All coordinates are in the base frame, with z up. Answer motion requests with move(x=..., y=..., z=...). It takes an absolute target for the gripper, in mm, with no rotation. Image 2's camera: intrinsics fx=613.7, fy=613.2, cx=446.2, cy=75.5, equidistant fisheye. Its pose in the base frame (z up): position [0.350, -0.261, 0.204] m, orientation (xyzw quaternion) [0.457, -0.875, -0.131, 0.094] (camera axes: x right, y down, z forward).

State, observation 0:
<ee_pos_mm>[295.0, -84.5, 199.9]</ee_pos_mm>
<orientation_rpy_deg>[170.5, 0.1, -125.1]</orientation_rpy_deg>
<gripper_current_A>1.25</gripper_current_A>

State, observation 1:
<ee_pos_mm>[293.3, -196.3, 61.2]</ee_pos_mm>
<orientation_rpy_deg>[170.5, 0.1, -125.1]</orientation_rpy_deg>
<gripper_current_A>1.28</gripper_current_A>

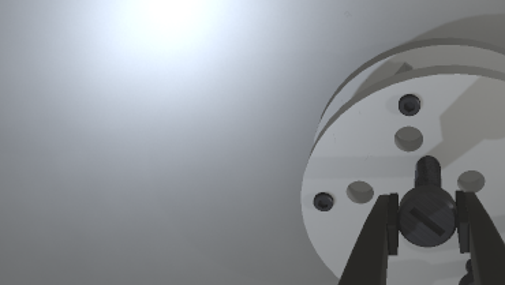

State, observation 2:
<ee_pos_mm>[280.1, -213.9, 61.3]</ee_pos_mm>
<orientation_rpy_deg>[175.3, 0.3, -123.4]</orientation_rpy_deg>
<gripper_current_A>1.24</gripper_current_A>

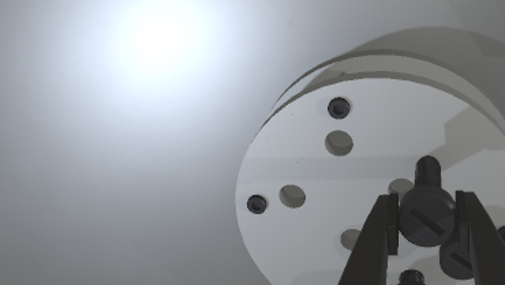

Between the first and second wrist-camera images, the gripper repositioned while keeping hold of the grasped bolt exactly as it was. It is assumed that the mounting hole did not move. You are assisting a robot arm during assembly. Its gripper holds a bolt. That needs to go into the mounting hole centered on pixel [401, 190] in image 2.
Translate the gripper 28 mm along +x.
move(x=308.1, y=-213.9, z=61.3)
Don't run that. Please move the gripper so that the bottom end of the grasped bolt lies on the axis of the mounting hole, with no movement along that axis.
move(x=277.8, y=-202.0, z=61.3)
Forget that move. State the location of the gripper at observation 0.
[295.0, -84.5, 199.9]
